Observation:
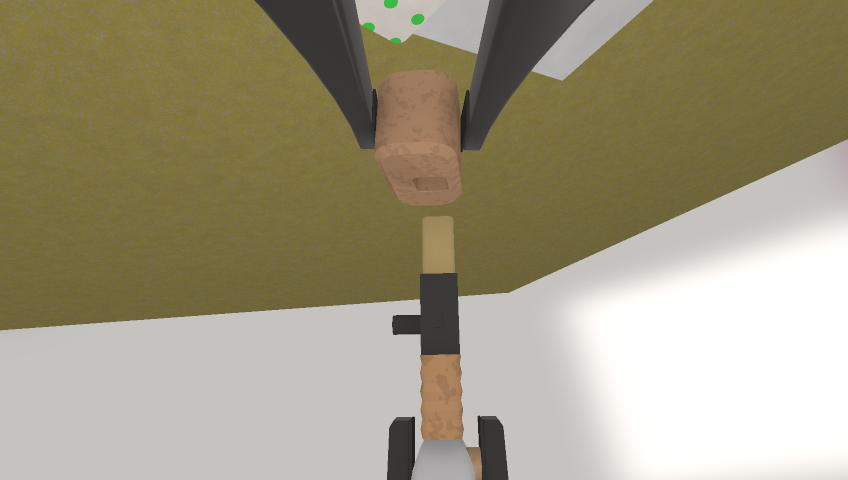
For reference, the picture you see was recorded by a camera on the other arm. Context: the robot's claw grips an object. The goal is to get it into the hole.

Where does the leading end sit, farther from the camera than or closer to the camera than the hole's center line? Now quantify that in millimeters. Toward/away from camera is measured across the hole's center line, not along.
farther, 9 mm
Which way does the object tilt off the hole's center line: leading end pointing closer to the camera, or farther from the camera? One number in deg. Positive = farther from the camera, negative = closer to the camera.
-2
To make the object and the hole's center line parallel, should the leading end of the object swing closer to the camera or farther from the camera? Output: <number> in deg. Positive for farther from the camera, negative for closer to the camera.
2
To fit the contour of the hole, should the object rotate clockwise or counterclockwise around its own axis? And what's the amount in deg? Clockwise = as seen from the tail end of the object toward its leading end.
counterclockwise, 5°
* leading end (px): (437, 220)
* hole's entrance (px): (430, 184)
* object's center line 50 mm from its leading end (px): (441, 379)
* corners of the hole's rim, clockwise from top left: (411, 178), (445, 176), (448, 190), (417, 191)
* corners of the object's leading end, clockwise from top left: (422, 216), (452, 215), (452, 224), (424, 225)
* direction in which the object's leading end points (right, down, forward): [-0.01, -0.96, 0.27]
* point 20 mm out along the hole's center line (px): (429, 245)
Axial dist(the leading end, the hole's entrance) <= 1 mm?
no
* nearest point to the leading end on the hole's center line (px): (430, 210)
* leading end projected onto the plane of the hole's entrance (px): (438, 196)
